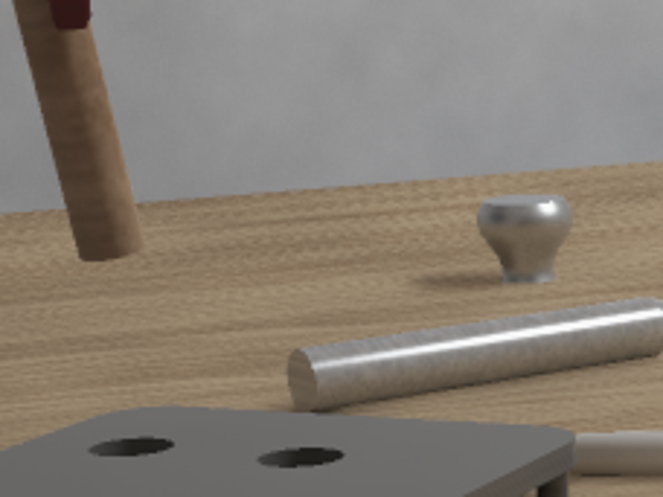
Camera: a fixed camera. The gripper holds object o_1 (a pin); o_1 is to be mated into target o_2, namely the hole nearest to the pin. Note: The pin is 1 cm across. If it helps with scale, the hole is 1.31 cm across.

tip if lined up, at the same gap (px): (111, 250)
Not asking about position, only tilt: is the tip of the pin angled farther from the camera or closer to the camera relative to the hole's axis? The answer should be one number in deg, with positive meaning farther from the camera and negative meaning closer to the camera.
+8
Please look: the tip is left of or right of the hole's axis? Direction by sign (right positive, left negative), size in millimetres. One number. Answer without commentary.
+0.1
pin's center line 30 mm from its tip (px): (61, 51)
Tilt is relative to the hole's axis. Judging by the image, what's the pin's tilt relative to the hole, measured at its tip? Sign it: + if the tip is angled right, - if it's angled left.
8°
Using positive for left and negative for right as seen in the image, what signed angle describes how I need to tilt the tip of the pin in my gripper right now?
8°
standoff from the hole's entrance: 30.0 mm
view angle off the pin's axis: 74°
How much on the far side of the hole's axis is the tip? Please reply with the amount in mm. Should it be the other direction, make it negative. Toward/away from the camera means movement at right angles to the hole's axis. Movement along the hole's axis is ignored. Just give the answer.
-0.2
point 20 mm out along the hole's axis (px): (118, 316)
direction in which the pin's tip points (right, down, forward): [0.15, 0.87, 0.46]
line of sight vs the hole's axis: 78°
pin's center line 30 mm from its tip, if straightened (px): (91, 44)
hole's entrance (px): (131, 447)
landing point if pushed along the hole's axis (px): (132, 447)
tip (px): (112, 250)
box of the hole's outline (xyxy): [88, 438, 174, 456]
